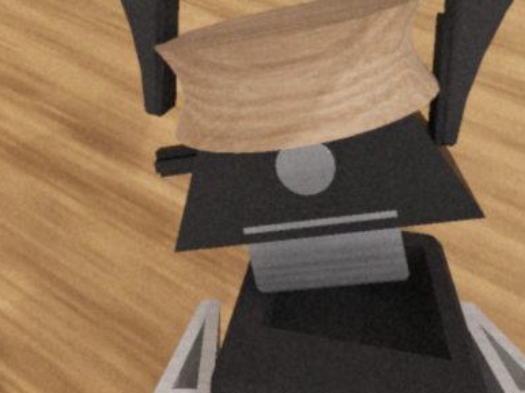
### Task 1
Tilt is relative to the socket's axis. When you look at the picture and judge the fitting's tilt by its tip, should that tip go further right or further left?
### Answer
The tip should go further left.
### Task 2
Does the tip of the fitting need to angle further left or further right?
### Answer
Further left
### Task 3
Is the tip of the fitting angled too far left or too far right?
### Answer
Too far right
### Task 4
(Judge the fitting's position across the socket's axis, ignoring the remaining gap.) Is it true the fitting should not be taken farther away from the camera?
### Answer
Yes
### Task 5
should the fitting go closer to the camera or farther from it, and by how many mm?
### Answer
closer to the camera, 4.8 mm
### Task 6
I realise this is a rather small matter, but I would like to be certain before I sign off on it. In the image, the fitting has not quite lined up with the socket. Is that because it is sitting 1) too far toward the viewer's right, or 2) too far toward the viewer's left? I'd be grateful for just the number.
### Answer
2
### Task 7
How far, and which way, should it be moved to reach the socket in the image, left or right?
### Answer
4.4 mm right
